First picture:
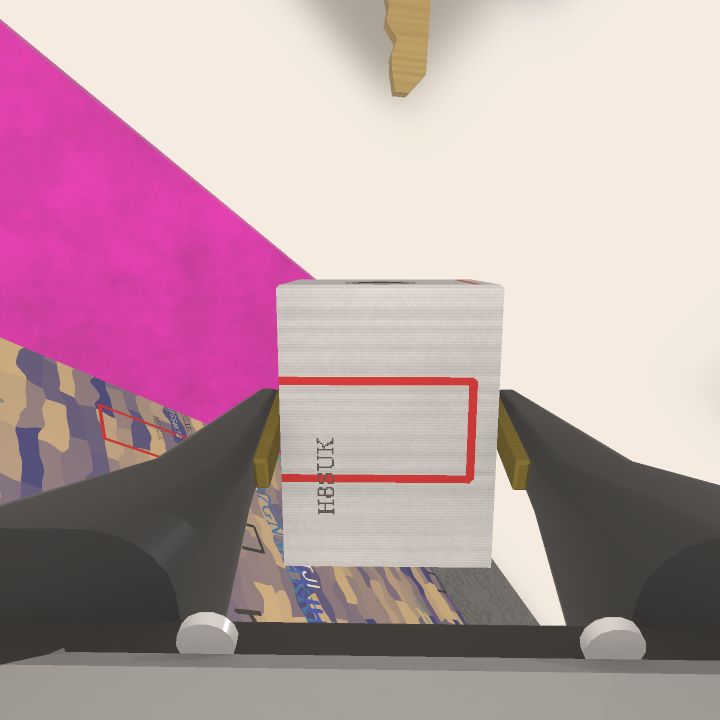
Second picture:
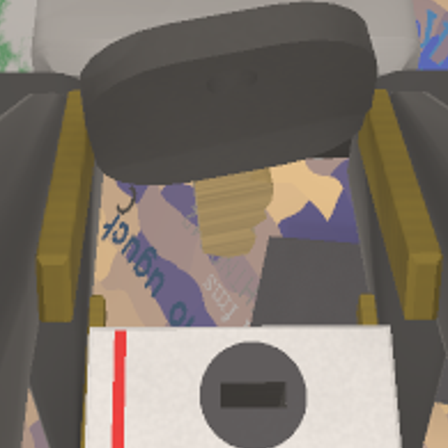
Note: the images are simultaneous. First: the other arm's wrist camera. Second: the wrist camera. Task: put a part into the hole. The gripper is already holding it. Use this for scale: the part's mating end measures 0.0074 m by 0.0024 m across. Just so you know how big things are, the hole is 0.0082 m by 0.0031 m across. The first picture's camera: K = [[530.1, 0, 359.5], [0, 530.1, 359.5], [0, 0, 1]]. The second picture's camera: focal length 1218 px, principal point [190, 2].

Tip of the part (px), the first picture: [400, 94]
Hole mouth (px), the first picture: [380, 282]
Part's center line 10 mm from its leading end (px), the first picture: [404, 26]
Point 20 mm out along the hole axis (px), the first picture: [381, 169]
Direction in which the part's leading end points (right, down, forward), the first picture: [-0.04, 0.99, 0.17]
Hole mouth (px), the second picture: [253, 395]
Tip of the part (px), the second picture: [236, 245]
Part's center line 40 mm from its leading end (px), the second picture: [228, 79]
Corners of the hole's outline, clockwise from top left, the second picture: [220, 382], [285, 382], [286, 407], [220, 408]
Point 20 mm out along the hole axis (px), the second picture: [260, 352]
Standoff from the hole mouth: 30.0 mm
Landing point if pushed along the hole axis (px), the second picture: [229, 325]
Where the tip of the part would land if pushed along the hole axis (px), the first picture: [398, 284]
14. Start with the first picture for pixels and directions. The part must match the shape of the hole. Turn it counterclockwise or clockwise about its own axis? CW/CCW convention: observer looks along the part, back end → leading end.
Clockwise
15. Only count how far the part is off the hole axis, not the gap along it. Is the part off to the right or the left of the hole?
It's off to the right.
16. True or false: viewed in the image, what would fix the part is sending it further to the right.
False
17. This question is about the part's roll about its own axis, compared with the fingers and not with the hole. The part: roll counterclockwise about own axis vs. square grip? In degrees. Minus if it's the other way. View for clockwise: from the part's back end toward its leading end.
+10
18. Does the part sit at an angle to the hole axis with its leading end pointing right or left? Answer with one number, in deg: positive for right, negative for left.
-3
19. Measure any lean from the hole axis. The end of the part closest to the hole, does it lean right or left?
It leans left.
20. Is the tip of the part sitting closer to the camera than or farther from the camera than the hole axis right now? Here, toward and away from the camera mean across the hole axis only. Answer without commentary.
Closer
